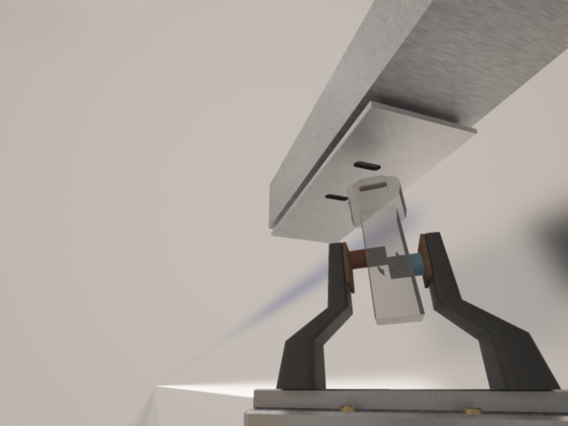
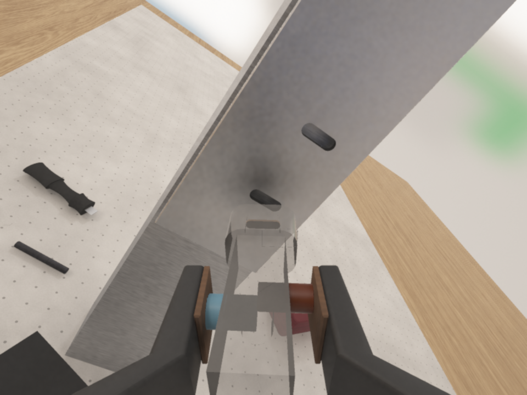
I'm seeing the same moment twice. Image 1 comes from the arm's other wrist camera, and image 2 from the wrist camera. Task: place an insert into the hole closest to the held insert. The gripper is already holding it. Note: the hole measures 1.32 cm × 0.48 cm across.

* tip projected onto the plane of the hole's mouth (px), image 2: (263, 204)
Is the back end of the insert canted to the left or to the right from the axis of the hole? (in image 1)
right
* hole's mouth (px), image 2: (265, 200)
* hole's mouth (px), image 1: (367, 166)
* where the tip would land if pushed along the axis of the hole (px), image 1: (369, 163)
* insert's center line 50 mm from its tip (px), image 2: (254, 352)
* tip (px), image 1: (371, 178)
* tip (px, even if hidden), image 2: (263, 217)
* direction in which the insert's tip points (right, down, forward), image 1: [-0.05, -0.88, 0.47]
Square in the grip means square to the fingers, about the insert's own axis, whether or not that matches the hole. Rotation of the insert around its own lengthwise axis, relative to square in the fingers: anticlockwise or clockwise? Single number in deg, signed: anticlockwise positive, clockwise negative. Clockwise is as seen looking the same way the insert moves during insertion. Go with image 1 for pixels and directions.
0
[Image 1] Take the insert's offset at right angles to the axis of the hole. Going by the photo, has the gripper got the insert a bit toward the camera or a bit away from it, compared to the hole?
A bit toward the camera, 1.8 mm.
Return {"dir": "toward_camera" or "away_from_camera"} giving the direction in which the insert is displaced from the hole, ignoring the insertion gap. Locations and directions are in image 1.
{"dir": "toward_camera"}
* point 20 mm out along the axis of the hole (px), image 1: (372, 205)
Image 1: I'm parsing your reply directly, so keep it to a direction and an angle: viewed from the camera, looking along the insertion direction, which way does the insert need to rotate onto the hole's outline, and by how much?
clockwise 35°
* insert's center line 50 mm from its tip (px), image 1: (394, 294)
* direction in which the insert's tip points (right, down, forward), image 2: [0.05, -0.52, 0.85]
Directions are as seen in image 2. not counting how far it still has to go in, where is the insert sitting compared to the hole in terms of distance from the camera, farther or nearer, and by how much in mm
farther, 1.8 mm
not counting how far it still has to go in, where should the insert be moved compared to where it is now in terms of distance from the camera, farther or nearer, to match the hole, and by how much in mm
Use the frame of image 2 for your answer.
nearer, 1.8 mm
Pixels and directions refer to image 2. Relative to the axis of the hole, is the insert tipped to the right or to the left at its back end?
left
